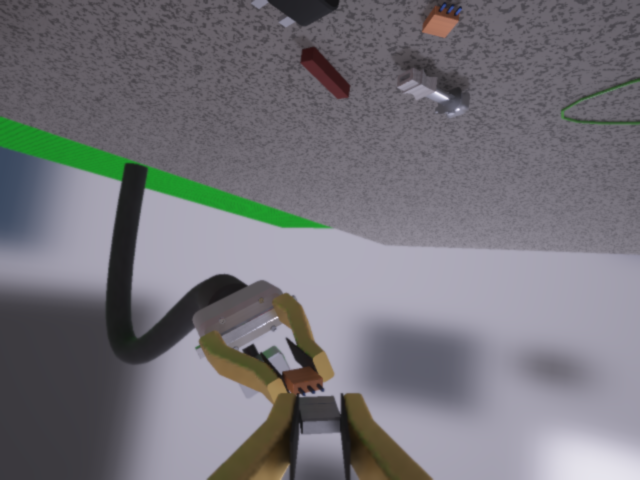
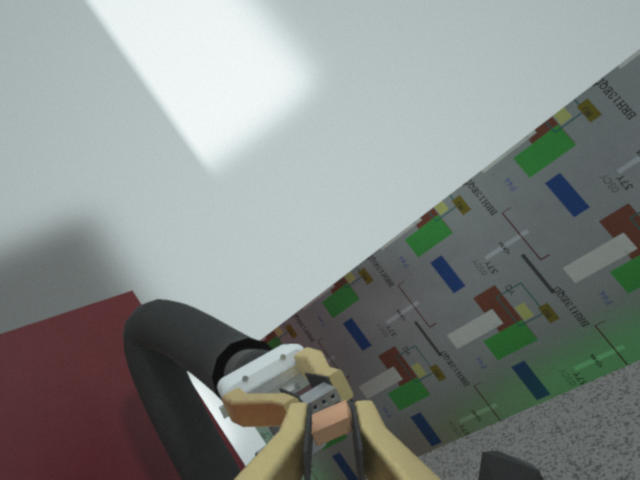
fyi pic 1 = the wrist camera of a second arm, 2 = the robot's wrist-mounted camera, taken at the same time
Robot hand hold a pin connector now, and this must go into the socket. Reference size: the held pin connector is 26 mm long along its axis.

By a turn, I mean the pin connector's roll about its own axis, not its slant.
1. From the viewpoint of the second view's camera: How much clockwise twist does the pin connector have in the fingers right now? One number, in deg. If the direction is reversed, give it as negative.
-22
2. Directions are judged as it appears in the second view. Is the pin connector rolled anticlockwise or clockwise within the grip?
anticlockwise
